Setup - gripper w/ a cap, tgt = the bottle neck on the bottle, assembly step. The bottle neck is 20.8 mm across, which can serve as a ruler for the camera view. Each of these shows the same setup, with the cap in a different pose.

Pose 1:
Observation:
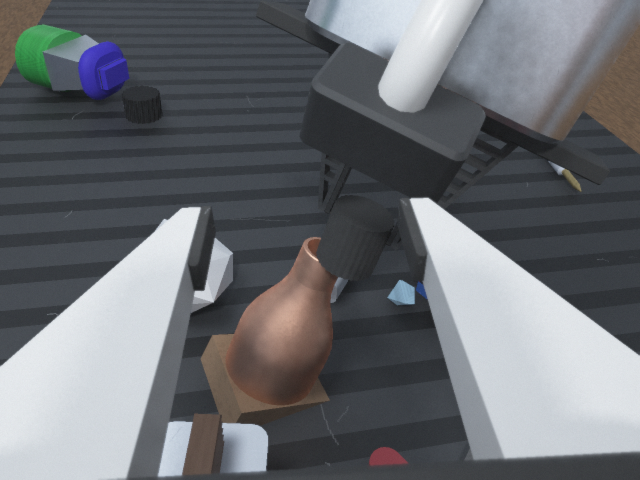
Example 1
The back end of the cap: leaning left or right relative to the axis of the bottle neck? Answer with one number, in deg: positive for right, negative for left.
-3.5

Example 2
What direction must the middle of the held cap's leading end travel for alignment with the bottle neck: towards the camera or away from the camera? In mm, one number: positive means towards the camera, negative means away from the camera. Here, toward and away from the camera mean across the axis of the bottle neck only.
-4

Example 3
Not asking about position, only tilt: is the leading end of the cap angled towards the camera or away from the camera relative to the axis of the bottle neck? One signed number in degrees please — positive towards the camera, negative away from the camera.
-5.0
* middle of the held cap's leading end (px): [344, 260]
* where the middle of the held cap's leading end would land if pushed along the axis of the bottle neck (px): [343, 264]

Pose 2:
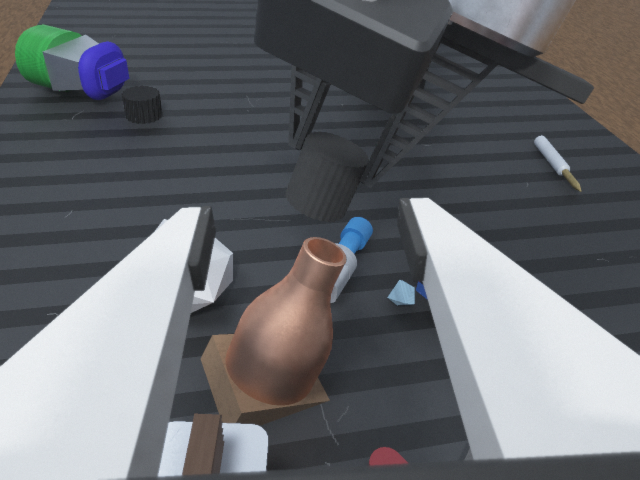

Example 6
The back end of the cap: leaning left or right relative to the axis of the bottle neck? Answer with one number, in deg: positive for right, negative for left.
-0.7

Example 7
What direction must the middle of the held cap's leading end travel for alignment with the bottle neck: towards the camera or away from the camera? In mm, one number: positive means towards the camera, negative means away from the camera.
-7

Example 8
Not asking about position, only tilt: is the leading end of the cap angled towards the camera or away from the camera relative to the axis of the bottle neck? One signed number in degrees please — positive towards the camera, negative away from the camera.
-3.6
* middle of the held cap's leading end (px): [315, 202]
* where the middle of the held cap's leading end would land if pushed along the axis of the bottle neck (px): [296, 245]

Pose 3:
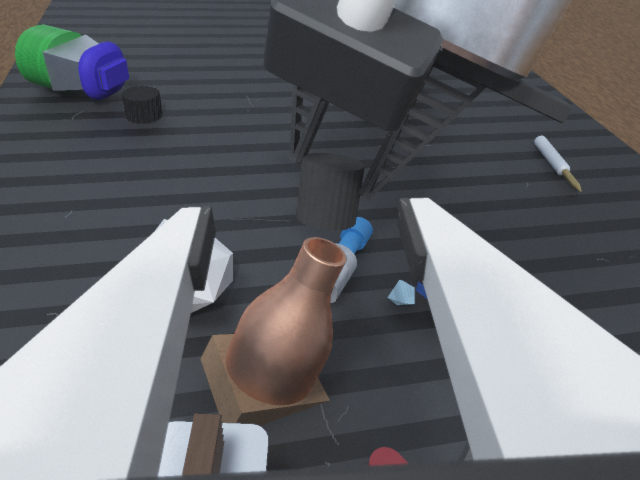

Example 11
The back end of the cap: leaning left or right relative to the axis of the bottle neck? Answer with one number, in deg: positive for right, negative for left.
-15.8

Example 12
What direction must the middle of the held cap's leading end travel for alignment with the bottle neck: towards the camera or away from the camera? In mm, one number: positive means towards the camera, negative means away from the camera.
1

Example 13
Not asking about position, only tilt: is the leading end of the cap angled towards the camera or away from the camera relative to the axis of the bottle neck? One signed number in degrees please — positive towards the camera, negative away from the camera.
4.4
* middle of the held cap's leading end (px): [325, 218]
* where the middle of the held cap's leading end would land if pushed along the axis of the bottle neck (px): [314, 244]

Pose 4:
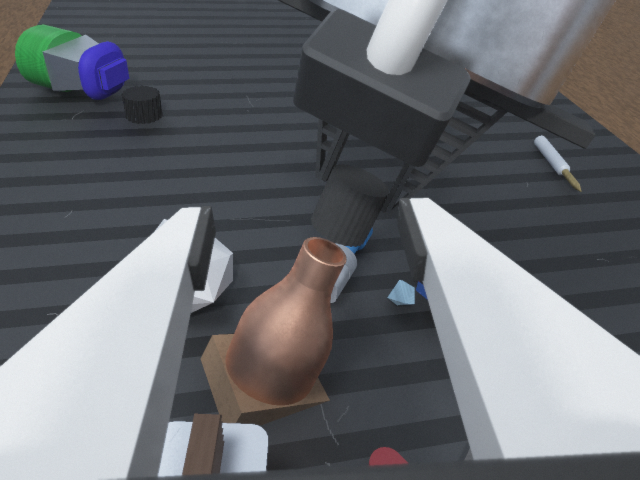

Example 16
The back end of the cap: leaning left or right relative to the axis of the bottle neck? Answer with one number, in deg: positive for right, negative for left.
0.0

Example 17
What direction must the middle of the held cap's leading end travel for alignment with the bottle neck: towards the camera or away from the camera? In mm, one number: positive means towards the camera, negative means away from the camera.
6

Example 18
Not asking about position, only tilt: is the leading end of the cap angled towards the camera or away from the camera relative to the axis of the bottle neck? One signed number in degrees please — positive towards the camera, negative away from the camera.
0.0
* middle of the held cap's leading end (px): [338, 229]
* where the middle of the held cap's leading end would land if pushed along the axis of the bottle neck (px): [330, 245]

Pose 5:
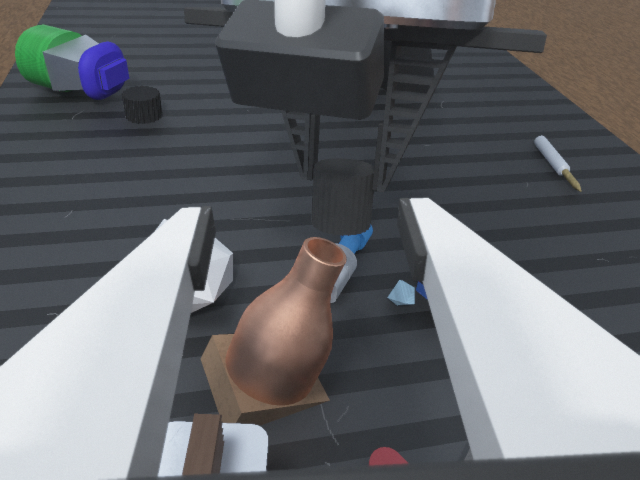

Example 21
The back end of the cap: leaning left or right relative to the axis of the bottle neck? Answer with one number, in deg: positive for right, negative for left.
-19.2

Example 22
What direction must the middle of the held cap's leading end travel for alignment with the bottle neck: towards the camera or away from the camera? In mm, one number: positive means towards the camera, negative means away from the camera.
5

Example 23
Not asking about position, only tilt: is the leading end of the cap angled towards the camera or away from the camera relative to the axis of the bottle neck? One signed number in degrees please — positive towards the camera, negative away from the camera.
1.4
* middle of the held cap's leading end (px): [340, 223]
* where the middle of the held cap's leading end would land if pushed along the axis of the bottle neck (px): [329, 246]

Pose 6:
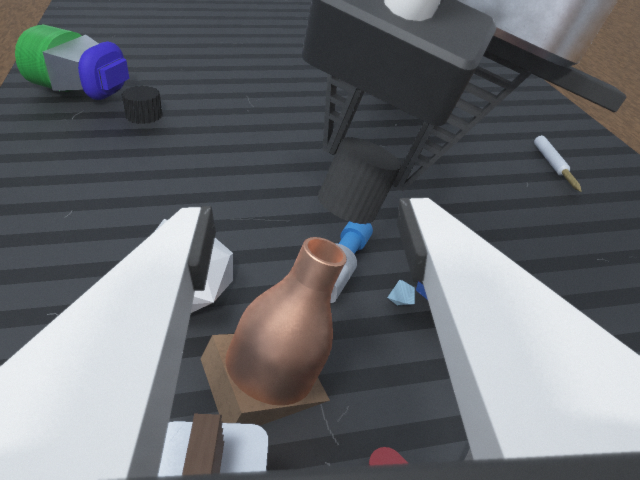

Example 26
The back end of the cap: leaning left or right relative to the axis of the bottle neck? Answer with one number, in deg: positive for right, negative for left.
0.0

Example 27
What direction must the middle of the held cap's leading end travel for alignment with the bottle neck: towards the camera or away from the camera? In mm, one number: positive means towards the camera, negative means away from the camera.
0

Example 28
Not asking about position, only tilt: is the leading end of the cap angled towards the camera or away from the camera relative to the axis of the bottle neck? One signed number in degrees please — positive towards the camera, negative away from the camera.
0.0
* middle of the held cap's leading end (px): [346, 206]
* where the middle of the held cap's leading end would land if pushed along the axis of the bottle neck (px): [325, 250]

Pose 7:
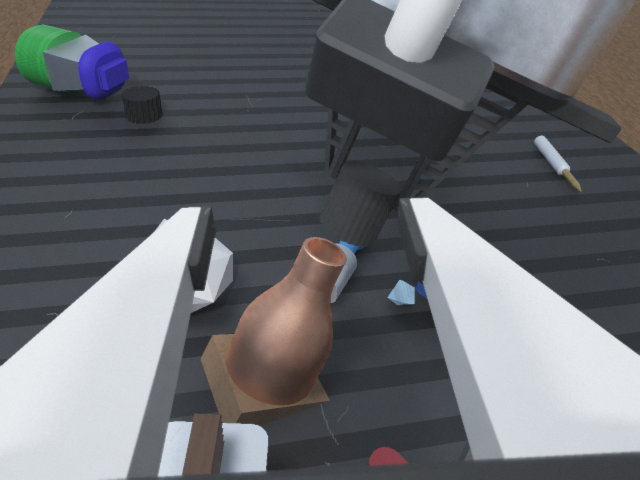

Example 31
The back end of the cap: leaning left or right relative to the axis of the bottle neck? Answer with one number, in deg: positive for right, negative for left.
0.0

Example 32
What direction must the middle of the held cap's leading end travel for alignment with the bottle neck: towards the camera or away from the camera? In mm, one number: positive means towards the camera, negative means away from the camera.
0

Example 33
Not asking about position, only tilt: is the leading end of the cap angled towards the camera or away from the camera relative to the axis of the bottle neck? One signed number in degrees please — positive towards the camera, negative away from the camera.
0.0
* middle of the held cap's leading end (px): [347, 228]
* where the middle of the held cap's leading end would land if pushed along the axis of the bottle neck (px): [334, 255]
